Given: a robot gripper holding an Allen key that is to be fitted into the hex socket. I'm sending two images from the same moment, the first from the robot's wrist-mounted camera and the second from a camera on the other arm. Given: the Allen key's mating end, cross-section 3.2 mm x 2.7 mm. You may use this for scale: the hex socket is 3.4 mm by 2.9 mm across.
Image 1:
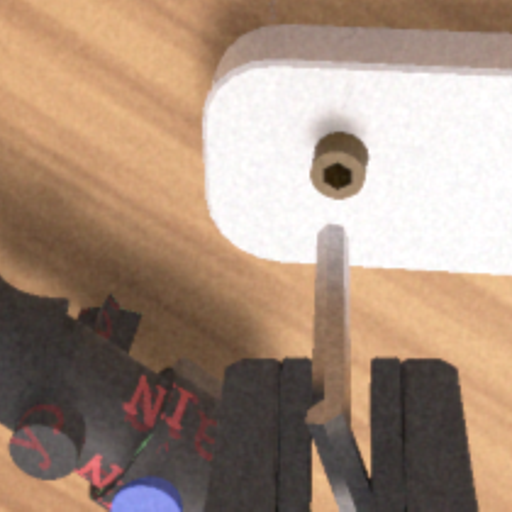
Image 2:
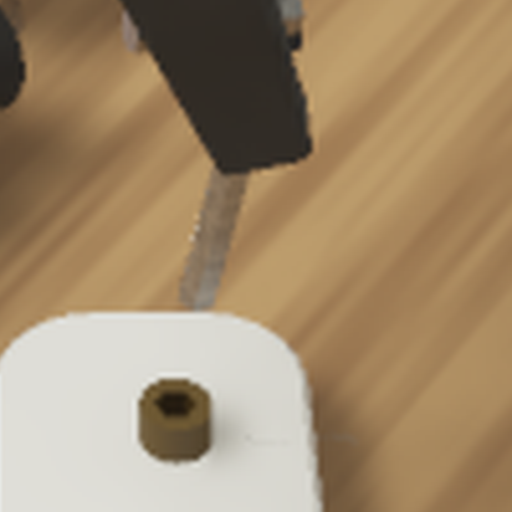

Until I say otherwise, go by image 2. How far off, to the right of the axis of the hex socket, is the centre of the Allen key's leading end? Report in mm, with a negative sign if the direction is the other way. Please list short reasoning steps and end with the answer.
Leading end at [195, 298], hex socket at [175, 403]
Gap along the axis ≈ 12.1 mm
Pushed straight in, it lands at [194, 411]
Its miss has a component of 18.7 px to the right
Scale that way ≈ 12.89 px/mm
Offset = 18.7 / 12.89 = 1.5 mm
Answer: 1.5
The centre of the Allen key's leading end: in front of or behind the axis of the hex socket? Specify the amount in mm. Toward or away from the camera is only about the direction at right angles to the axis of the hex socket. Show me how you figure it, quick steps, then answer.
Image 2: leading end at [195, 298], hex socket at [175, 403]
Image 1: leading end at [333, 236], hex socket at [337, 176]
Let g be the gap along the axis, d the offset away from image 2's camera, and s the offset to the right in image 2
s ≈ 1.5 mm
In image 2 it looks 8.0 mm out along the axis: 0.71 g + 0.71 d = 8.0
In image 1 it looks 0.6 mm across the axis (right is positive): -0.99 d - 0.11 s = 0.6
Solving: g = 12.0 mm, d = -0.8 mm
Answer: in front, 0.8 mm
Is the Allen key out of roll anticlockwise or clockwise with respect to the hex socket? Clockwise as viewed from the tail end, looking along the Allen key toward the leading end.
anticlockwise
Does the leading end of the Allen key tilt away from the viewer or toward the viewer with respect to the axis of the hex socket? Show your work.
If it were straight, the Allen key would be seen about 47° from end-on
It's seen about 42° from end-on
Its tail end leans 47 - 42 = 5° toward the viewer, so its leading end points away from the viewer
Answer: away
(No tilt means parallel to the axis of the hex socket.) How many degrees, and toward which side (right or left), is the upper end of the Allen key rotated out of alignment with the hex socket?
10° to the right
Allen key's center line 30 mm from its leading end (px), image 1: [330, 421]
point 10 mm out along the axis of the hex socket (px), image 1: [326, 234]
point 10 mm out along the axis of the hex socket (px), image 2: [176, 311]
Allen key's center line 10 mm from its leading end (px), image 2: [219, 211]
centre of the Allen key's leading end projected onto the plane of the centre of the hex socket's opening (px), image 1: [345, 164]
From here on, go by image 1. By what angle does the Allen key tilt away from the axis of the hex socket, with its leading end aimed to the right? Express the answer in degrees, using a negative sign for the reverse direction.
-4
